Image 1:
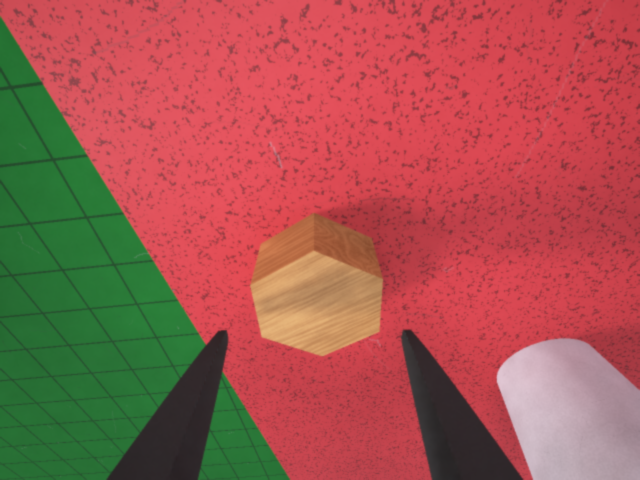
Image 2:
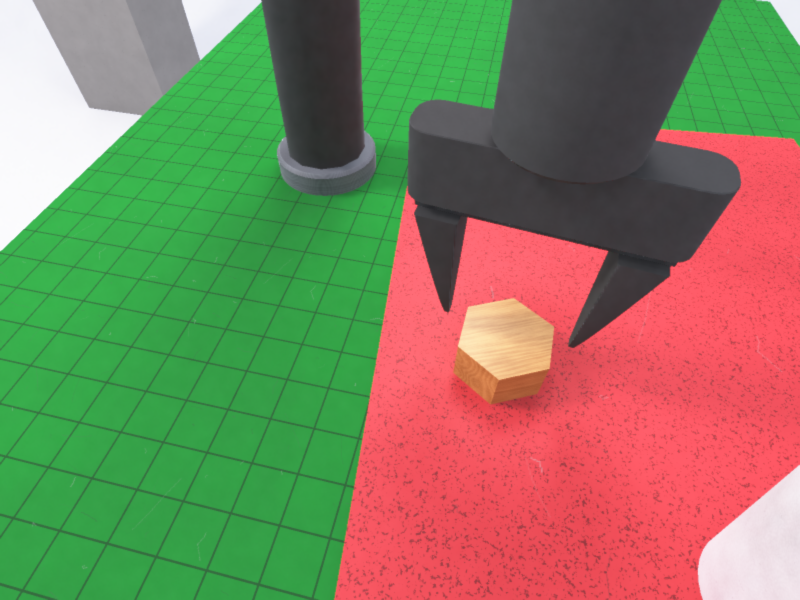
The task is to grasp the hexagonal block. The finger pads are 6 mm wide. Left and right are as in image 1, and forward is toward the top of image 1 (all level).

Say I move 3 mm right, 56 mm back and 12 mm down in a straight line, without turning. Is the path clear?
Yes.
